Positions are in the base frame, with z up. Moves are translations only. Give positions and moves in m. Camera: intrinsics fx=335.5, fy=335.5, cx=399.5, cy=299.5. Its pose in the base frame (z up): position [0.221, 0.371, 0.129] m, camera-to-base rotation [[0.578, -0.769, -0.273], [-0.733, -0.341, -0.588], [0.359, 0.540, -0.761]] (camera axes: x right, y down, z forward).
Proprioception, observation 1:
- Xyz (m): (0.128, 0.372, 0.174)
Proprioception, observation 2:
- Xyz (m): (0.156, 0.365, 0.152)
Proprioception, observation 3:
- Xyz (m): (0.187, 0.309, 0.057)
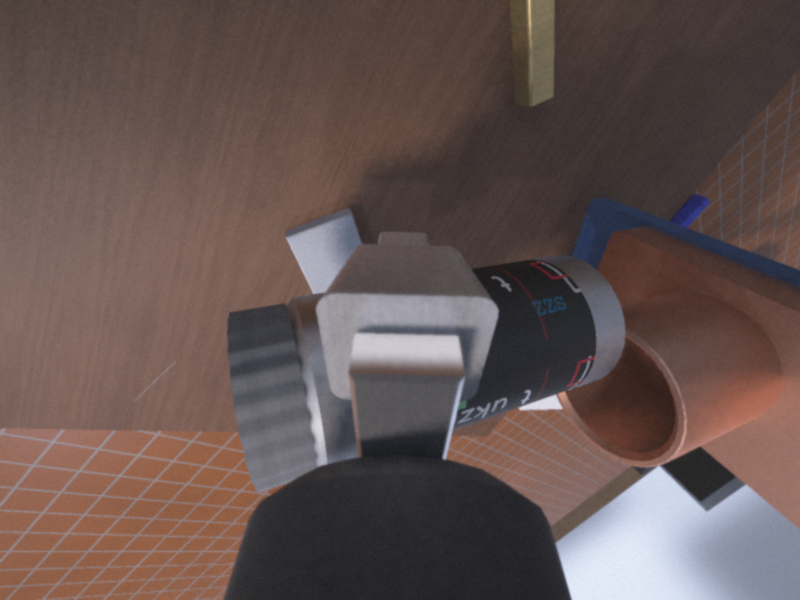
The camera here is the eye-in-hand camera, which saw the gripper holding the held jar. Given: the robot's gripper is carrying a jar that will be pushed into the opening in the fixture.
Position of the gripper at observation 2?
(0.156, 0.365, 0.152)

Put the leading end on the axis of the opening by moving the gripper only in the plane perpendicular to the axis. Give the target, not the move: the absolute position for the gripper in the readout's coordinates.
(0.168, 0.294, 0.072)
